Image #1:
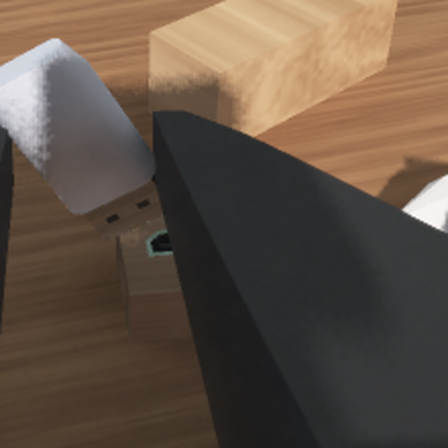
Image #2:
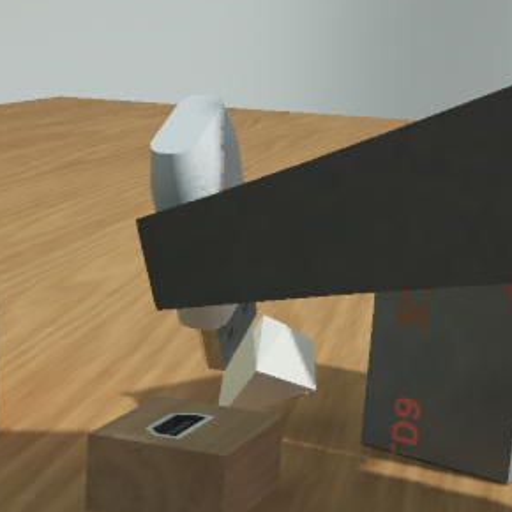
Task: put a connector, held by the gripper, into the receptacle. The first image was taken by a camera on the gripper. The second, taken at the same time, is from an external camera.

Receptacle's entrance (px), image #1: (187, 241)
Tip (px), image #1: (138, 218)
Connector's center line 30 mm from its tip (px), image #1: (49, 101)
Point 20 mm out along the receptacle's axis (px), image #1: (191, 163)
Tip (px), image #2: (228, 341)
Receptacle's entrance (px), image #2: (177, 424)
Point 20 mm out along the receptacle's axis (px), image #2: (184, 306)
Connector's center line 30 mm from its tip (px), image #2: (196, 175)
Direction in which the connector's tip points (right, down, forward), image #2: [0.18, 0.71, 0.68]
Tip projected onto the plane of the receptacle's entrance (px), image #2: (220, 451)
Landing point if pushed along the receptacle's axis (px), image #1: (137, 289)

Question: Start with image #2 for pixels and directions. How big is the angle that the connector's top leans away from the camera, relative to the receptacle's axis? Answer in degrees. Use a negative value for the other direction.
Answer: -27

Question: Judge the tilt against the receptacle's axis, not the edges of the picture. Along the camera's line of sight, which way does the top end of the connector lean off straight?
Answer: Toward the camera

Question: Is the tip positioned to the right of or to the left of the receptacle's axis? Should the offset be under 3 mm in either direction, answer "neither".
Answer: Right

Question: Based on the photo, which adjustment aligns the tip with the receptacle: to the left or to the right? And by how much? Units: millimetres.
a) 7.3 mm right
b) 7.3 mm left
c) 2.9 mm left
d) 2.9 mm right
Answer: b

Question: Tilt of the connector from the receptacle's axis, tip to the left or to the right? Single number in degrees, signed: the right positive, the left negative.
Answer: 12

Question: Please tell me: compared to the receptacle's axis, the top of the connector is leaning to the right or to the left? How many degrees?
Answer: Left, 12°

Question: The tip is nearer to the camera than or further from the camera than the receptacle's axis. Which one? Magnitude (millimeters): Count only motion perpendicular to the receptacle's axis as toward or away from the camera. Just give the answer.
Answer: Nearer, 15.0 mm

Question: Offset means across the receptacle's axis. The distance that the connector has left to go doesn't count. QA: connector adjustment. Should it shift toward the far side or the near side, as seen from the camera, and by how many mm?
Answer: Far side, 15.0 mm

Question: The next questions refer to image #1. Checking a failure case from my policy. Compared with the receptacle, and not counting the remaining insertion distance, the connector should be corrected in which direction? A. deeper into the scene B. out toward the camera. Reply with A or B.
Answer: A

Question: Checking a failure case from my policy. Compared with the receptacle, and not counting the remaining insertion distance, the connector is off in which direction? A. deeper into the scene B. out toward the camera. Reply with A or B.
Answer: B
